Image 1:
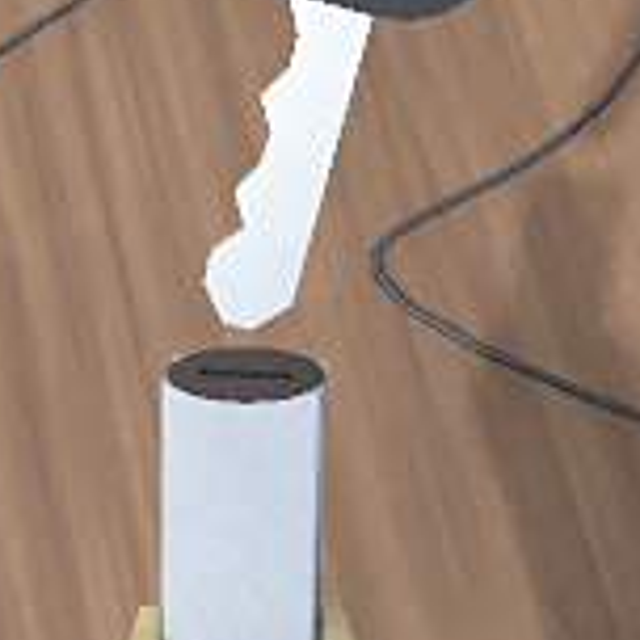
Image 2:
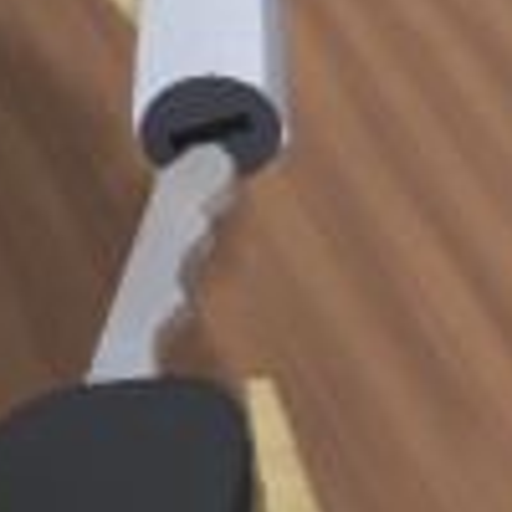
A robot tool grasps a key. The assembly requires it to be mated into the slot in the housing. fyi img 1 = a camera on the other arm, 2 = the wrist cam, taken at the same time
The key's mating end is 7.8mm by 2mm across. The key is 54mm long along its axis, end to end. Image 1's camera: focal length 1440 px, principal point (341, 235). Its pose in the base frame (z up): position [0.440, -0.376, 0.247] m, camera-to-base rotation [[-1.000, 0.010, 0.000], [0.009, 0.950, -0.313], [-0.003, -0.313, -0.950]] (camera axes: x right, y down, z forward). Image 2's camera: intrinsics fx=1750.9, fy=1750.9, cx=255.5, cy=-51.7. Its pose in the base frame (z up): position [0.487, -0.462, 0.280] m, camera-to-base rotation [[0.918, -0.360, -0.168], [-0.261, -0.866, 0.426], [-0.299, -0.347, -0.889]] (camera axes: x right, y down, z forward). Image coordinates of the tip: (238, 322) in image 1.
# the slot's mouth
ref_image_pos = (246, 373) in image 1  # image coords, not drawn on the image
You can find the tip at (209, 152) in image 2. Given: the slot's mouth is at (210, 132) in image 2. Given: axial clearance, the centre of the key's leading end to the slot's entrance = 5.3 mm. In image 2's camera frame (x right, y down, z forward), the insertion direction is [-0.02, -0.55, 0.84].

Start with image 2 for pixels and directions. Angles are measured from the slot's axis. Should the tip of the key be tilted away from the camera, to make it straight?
Yes
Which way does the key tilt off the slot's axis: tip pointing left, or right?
Right
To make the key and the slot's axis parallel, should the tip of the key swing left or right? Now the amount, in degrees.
Left, 12.8°
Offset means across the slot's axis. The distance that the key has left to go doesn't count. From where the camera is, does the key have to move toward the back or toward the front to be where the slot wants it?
back
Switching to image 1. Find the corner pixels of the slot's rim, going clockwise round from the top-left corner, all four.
(201, 366), (294, 371), (292, 380), (197, 376)
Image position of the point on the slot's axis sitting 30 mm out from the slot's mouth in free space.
(250, 28)
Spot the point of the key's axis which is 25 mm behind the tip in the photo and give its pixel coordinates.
(314, 39)
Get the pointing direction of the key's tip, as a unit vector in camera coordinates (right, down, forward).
[-0.26, 0.93, 0.27]
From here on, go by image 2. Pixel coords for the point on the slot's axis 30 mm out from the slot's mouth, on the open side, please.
(209, 363)
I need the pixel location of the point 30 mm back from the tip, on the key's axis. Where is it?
(124, 410)
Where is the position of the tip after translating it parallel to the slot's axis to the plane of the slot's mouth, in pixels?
(209, 117)
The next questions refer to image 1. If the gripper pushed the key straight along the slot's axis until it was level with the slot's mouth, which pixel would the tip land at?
(237, 380)
